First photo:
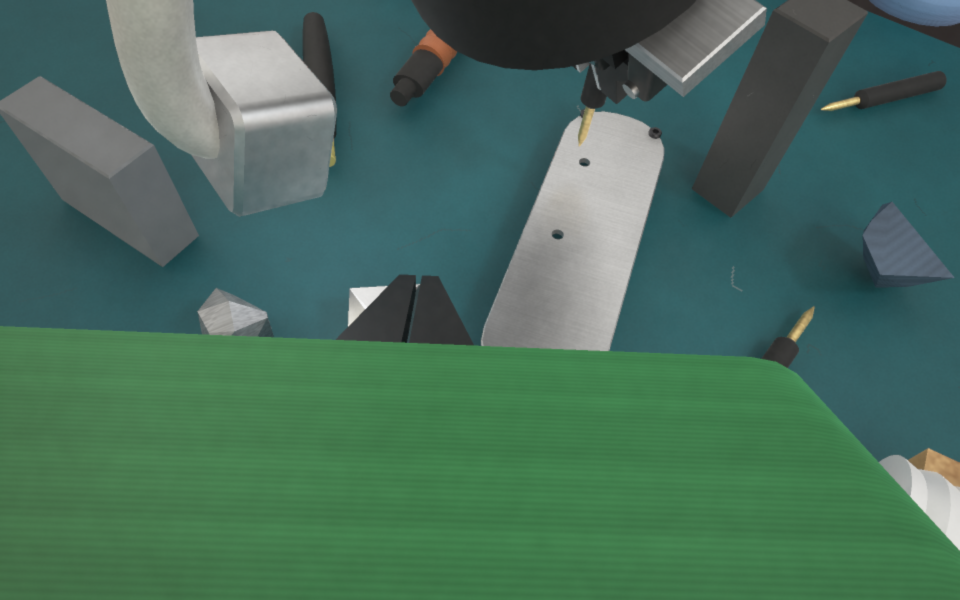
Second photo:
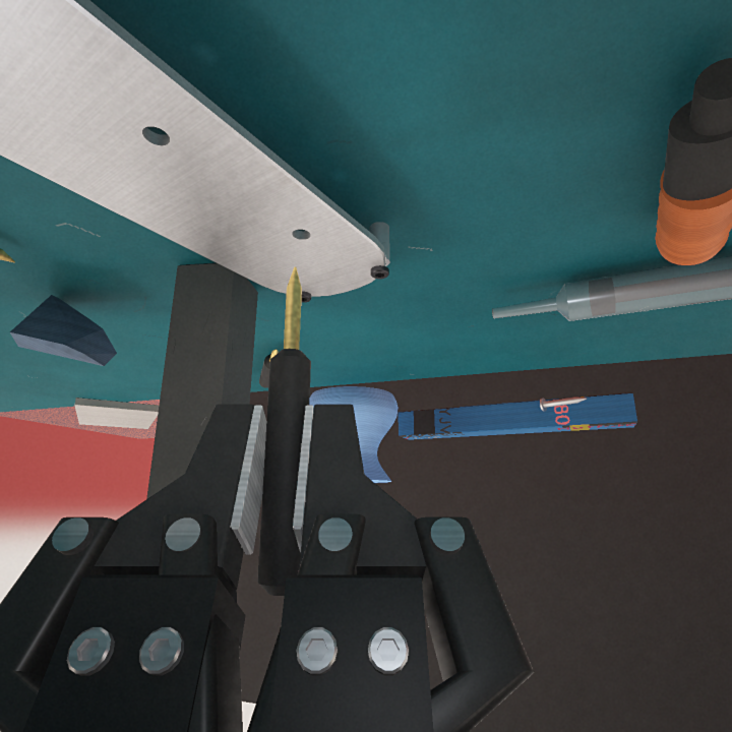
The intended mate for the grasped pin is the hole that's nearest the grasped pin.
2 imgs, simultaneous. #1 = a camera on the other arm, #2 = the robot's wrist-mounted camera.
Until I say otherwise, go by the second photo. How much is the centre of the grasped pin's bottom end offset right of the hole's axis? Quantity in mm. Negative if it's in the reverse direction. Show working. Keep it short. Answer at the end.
Leading end at x=295, y=267, hole at x=301, y=234
Gap along the axis ≈ 10.3 mm
Pushed straight in, it lands at x=297, y=221
Its miss has a component of 4.4 px left
Scale that way ≈ 4.86 px/mm
Offset = 4.4 / 4.86 = 0.9 mm
=> -0.9
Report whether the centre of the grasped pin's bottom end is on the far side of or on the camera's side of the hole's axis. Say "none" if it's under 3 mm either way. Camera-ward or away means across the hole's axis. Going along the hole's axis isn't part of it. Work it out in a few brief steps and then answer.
The second photo: leading end at x=295, y=267, hole at x=301, y=234
The first photo: leading end at x=579, y=146, hole at x=584, y=162
Let g be the gap along the axis, d the offset away from the second photo's camera, and s the offset to the right in the second photo
s ≈ -0.9 mm
In the second photo it looks 6.3 mm out along the axis: 0.85 g + 0.53 d = 6.3
In the first photo it looks -2.9 mm across the axis (right is positive): 0.75 d - 0.66 s = -2.9
Solving: g = 10.3 mm, d = -4.7 mm
=> camera's side
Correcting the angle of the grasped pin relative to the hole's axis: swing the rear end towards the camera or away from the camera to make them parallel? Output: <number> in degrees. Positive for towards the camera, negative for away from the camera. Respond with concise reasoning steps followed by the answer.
If it were straight, the grasped pin would be seen about 62° from end-on
It's seen about 65° from end-on
Its rear end leans 65 - 62 = 3° away from the camera, so its leading end points towards the camera
=> 3
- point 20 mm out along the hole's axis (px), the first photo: x=595, y=118
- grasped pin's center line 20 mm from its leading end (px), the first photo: x=593, y=97
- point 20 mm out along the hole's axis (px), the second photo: x=297, y=322
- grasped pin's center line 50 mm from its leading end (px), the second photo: x=282, y=535
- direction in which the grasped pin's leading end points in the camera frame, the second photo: [0.01, -0.97, 0.23]
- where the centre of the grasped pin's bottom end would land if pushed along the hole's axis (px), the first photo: x=574, y=168
